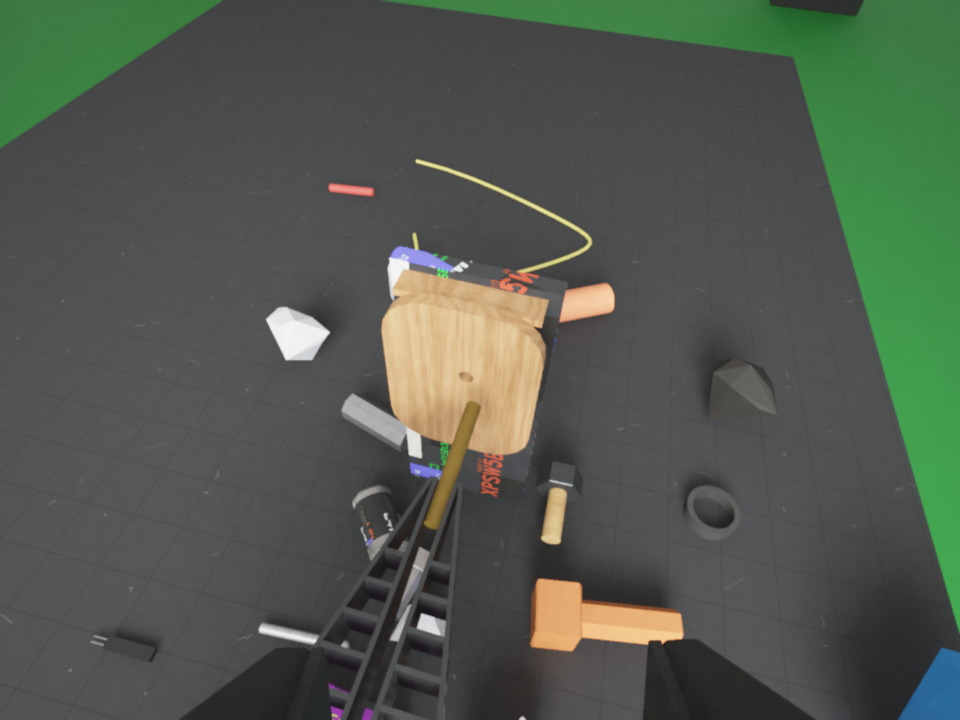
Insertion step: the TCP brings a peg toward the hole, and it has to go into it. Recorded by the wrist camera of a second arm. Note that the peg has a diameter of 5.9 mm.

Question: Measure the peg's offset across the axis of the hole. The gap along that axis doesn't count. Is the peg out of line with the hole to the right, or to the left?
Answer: right
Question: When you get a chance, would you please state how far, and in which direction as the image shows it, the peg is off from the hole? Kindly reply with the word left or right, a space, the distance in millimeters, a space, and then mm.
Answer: right 6.8 mm
